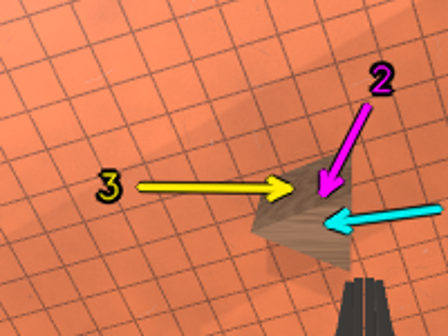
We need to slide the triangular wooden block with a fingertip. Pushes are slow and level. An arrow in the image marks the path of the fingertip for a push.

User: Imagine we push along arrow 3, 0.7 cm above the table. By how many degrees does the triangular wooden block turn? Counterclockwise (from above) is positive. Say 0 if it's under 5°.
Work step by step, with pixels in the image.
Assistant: The push goes from [140, 186] to [288, 188].
In the image, it goes mostly right.
The center of mass is at [320, 205]. Projected to the push's height, it's at [322, 189].
The push's line passes through the center of mass.
Pushing right, through the center of mass, slides it with almost no turn.
Answer: 0
